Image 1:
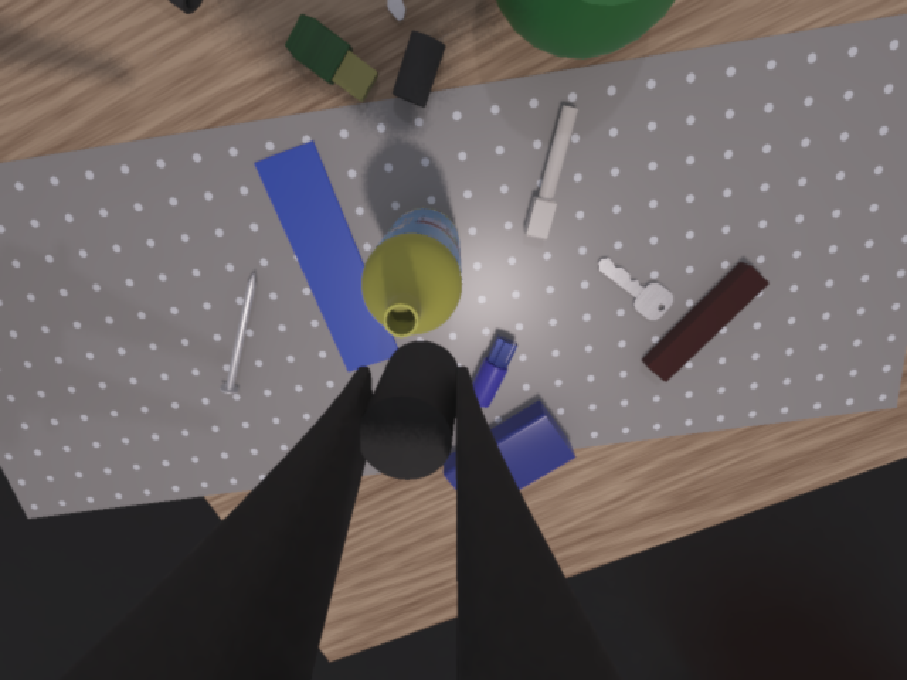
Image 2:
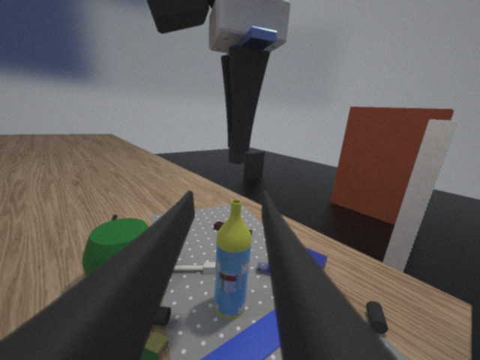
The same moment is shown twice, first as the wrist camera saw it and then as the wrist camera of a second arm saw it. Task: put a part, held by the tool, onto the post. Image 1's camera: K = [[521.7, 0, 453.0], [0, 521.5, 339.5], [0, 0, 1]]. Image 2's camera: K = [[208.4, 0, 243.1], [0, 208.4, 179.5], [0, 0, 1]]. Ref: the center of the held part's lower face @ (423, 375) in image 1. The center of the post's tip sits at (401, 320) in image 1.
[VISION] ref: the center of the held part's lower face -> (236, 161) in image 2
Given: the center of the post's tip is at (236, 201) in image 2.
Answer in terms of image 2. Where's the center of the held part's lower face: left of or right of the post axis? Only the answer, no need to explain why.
Left
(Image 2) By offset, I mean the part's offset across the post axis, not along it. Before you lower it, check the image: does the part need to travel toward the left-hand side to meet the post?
No
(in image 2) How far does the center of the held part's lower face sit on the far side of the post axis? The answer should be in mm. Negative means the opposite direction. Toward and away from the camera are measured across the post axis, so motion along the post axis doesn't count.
8.2
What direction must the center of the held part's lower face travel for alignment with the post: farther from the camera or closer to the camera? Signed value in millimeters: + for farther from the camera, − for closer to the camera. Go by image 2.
-8.2
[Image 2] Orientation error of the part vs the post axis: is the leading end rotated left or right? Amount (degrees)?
1.0° left
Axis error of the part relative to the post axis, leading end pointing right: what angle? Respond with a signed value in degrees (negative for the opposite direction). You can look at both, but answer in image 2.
-1.0
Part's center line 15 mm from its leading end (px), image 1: (414, 406)
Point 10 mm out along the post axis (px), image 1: (397, 332)
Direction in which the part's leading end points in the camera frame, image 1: [0.06, -0.34, 0.94]
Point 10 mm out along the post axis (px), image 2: (237, 192)
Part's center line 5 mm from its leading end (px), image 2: (237, 156)
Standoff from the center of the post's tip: 38.9 mm
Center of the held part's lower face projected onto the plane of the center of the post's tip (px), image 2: (234, 198)
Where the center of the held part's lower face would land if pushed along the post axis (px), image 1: (430, 321)
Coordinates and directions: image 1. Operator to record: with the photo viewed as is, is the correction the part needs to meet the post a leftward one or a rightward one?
Leftward
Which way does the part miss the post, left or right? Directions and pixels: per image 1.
right
